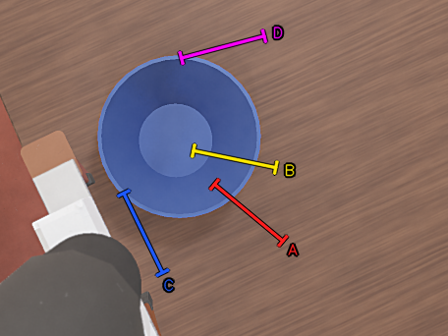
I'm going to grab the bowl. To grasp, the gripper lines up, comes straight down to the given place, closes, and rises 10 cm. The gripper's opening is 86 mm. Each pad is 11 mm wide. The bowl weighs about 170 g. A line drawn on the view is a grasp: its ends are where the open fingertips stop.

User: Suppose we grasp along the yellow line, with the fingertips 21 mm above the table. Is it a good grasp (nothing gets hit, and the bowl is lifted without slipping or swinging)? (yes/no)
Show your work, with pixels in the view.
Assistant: Open fingertips: (193, 150) and (275, 167)
Way in: clear.
The fingers overlap it by 43 mm from their tips.
Width at the pads: 28 mm
Once gripped, the pads press on it about 15° from head-on.
Weight: about 170 g
Center of mass: (177, 138), 63 mm horizontally from the middle of where it's gripped
That's more twist than the pads can resist.
Answer: no
